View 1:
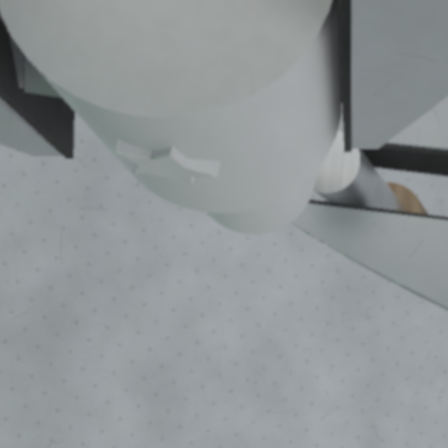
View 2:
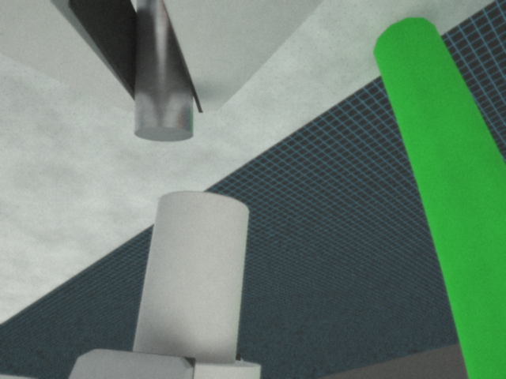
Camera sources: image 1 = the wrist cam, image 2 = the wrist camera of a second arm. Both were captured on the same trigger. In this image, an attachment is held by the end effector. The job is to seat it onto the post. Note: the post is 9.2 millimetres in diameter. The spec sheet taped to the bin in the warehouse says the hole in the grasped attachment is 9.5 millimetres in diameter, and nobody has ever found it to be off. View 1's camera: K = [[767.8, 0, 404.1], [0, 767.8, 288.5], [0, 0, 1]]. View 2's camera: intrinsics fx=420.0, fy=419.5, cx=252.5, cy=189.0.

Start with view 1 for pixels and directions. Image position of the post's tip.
(328, 161)

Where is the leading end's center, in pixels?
(255, 177)

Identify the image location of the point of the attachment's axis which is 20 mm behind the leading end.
(231, 116)

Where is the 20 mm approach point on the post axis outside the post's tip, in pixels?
(285, 116)

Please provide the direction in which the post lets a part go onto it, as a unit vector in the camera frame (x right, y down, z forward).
[0.16, 0.10, 0.98]

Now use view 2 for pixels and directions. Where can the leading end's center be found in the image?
(204, 205)

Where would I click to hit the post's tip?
(164, 134)

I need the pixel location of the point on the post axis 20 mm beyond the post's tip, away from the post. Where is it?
(163, 261)

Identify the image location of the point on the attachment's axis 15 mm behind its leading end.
(192, 295)

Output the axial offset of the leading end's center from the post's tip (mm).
10.9

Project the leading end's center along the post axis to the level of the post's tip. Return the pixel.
(203, 143)

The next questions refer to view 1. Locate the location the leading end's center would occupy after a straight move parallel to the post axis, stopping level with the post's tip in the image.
(281, 195)

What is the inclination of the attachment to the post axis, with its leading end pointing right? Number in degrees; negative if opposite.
-13

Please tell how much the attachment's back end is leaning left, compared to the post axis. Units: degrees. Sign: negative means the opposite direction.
-13

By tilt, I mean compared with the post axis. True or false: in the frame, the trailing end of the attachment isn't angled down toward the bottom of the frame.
True

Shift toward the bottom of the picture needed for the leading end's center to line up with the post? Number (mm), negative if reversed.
-4.7

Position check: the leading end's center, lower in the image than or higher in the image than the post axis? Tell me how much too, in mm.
4.7 mm lower

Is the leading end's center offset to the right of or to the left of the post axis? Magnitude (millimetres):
6.9 mm left

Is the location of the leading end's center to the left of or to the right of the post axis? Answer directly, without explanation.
Left
